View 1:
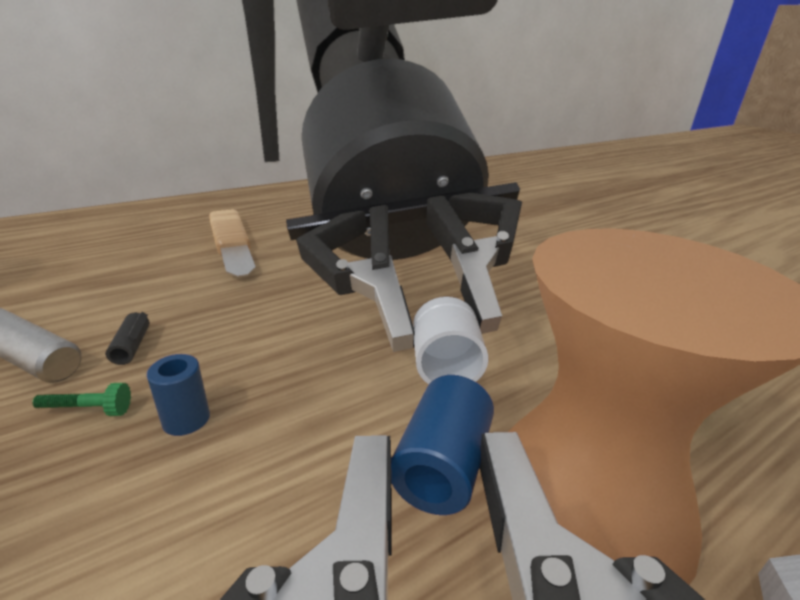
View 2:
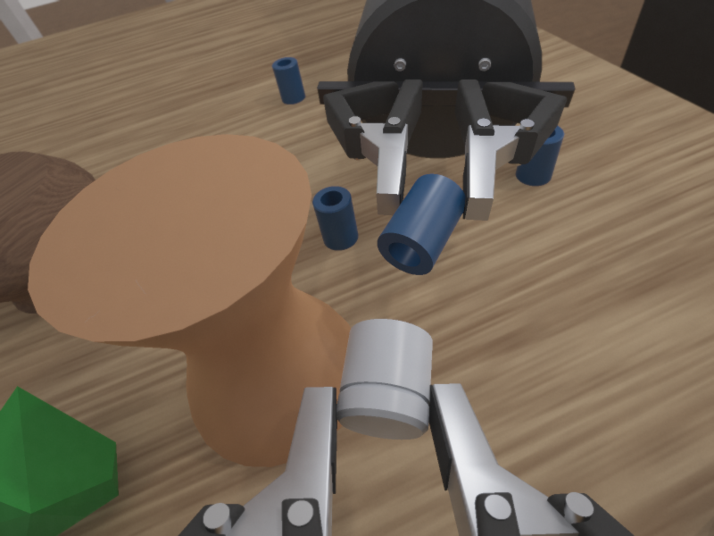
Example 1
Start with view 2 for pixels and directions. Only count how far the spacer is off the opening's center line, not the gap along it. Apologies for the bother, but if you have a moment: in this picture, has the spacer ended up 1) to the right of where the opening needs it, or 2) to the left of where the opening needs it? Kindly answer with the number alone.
1
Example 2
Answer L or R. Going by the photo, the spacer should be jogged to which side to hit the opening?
L
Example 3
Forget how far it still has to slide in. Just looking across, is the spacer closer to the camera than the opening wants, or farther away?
closer
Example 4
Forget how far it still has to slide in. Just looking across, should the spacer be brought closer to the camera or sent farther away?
farther away
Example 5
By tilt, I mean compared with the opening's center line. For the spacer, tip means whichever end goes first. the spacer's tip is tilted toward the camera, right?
no
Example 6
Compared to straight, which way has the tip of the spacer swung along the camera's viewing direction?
Away from the camera
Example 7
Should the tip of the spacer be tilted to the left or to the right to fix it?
The tip should be tilted to the right.
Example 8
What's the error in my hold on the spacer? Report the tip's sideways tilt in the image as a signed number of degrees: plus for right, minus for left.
-21°
